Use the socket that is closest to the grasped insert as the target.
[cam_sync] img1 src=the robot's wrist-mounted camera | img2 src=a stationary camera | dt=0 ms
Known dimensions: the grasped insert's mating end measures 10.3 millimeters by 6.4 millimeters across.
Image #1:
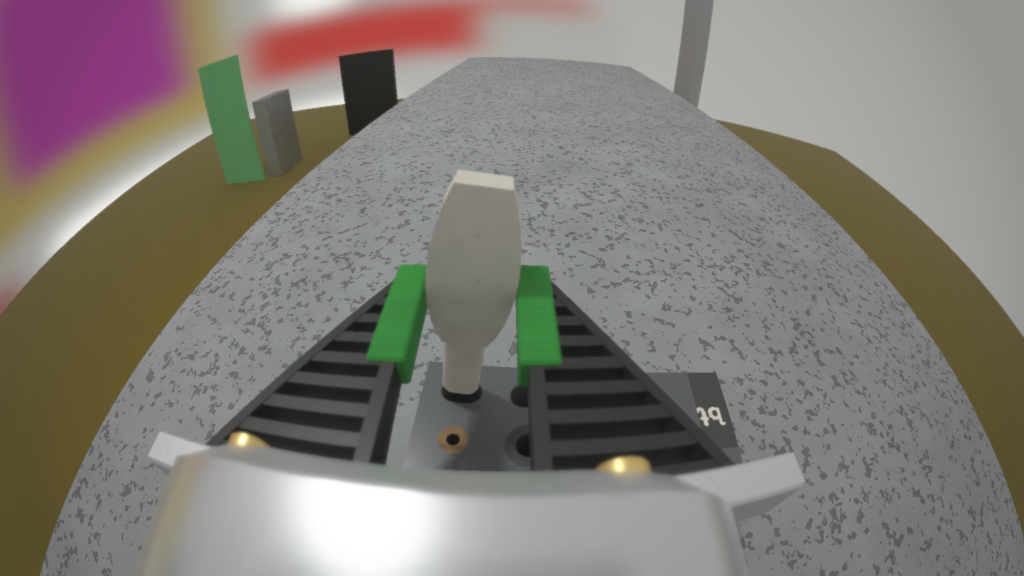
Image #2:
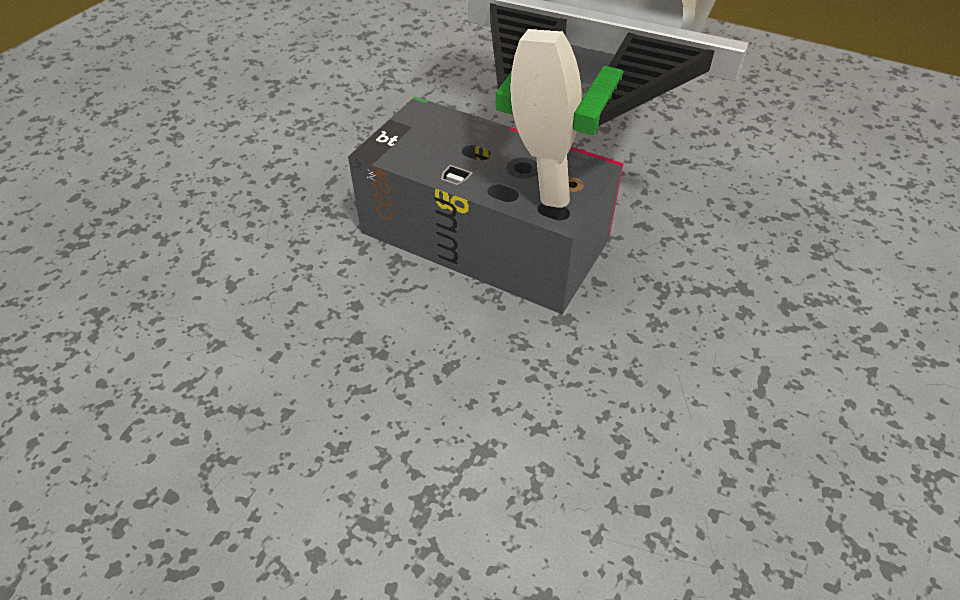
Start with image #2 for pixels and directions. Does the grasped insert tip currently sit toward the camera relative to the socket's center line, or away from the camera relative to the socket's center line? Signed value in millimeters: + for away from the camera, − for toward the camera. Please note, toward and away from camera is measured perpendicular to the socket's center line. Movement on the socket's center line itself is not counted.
+0.5

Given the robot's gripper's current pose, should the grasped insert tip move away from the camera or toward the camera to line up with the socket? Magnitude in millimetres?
toward, 0.5 mm

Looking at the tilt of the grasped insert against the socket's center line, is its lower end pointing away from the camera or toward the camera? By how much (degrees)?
0 degrees

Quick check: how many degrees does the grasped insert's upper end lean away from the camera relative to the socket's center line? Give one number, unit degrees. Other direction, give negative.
0

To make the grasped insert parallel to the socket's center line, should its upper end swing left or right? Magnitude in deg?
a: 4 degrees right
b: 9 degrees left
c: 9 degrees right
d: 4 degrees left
c

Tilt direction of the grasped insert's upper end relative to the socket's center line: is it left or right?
left

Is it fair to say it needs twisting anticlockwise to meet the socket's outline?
No
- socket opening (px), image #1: [461, 390]
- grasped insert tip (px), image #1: [460, 384]
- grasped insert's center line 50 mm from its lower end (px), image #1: [478, 226]
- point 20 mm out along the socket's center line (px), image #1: [455, 345]
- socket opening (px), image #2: [553, 210]
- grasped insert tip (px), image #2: [555, 201]
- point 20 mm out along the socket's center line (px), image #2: [558, 164]
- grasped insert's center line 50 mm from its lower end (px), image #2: [543, 68]
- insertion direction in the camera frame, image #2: [0.00, 0.66, 0.75]
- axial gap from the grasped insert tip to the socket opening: 3.9 mm
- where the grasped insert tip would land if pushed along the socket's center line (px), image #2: [554, 209]
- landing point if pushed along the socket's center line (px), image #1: [461, 392]
